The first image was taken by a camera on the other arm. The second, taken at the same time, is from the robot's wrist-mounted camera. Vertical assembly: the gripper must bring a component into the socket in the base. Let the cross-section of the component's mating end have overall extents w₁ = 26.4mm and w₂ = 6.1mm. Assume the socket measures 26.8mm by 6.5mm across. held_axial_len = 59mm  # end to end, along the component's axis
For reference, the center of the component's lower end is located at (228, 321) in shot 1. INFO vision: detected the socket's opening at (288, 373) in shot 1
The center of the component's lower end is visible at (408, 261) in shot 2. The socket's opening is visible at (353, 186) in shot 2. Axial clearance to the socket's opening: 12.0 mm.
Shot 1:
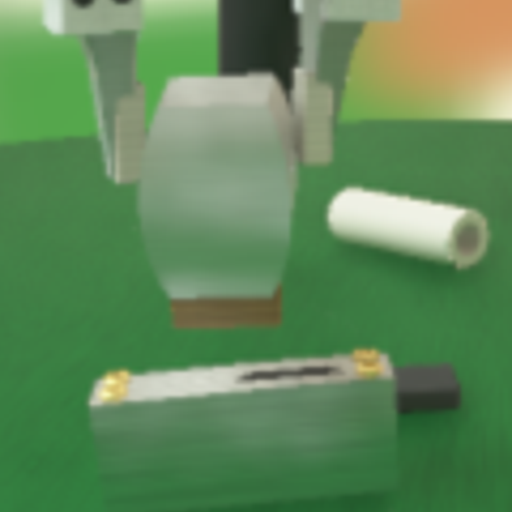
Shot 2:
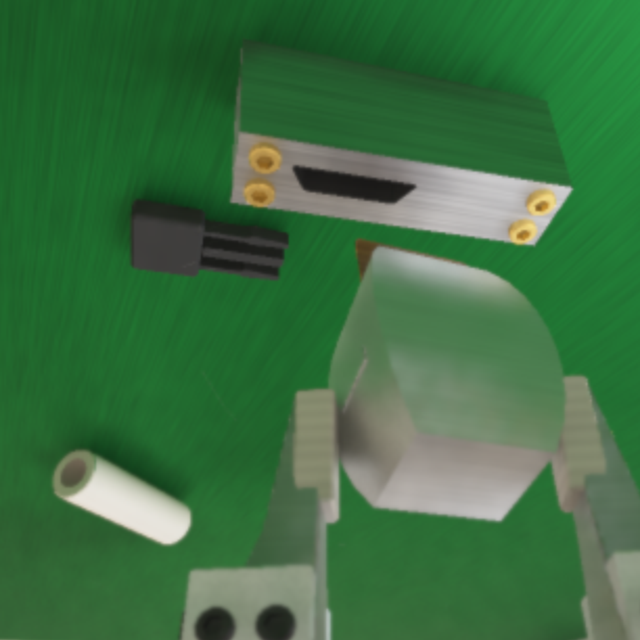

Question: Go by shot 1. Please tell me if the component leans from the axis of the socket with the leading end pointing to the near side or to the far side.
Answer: Far side

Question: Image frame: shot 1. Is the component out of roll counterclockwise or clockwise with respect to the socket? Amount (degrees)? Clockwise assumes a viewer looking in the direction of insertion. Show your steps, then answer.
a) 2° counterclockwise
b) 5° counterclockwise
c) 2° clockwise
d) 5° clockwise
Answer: Across its leading end, its midline runs from (179, 322) to (278, 320)
Matched to the socket, that would run from (178, 325) to (278, 318)
So it's rolled about 5° clockwise
Answer: d

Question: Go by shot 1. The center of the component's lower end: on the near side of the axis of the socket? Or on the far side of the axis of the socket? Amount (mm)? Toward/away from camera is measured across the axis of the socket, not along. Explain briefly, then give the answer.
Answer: Shot 1: leading end at (228, 321), socket at (288, 373)
Shot 2: leading end at (408, 261), socket at (353, 186)
Let g be the gap along the axis, d the offset away from shot 1's camera, and s the offset to the right in shot 1
s ≈ -13.5 mm
In shot 1 it looks 13.8 mm out along the axis: 0.95 g + 0.32 d + 0.01 s = 13.8
In shot 2 it looks 16.5 mm out along the axis: 0.68 g + 0.7 d - 0.21 s = 16.5
Solving: g = 12.0 mm, d = 7.8 mm
Answer: Far side, 7.8 mm

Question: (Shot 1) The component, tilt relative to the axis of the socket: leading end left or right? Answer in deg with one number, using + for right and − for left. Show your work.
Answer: Leading end at (228, 321)
50 mm back along its center line: (218, 128)
If it were straight, that would be at (214, 116)
The difference has a component of 4.2 px right
At about 4.43 px/mm, that's 4.2 / 4.43 = 0.9 mm
Its tail end leans asin(0.9 / 50) = 1° that way, so its leading end points left
Answer: -1
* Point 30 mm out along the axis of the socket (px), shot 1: (280, 251)
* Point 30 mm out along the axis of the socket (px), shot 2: (361, 299)
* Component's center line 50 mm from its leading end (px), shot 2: (451, 436)
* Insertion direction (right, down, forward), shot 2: [-0.06, -0.87, 0.49]
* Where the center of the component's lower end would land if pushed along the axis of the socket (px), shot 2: (403, 221)
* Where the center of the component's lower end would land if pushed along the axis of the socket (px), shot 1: (232, 368)

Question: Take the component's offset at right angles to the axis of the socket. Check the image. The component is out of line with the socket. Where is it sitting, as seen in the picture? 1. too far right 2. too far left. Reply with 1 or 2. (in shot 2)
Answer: 1

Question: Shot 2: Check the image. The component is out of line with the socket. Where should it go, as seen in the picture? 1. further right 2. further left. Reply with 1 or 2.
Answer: 2
